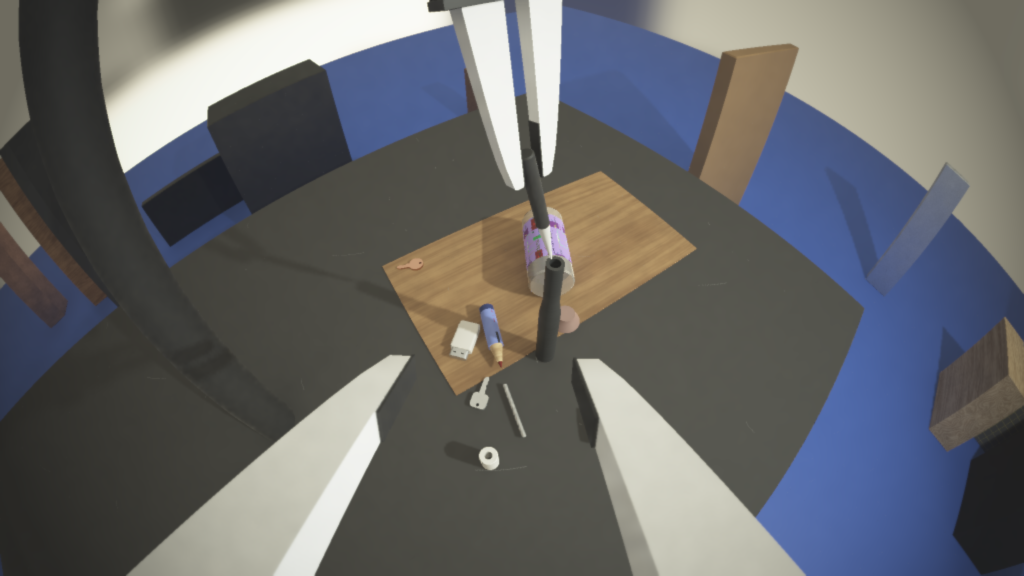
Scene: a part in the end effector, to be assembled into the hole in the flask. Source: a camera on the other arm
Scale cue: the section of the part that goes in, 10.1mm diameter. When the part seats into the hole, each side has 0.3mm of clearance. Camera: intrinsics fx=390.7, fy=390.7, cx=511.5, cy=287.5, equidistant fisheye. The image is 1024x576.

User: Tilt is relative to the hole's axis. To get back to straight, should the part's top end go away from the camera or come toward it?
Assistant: Away
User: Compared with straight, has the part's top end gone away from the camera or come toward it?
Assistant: Toward
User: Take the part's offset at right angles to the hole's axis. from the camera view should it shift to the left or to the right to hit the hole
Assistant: to the right
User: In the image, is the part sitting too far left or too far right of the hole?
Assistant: Left
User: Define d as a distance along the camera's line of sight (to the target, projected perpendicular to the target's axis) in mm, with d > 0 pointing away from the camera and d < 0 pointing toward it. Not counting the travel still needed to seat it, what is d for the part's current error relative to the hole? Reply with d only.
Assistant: 4
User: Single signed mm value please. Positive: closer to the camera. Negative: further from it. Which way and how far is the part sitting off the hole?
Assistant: -4
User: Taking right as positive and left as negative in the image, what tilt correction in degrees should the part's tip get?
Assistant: -10.0°
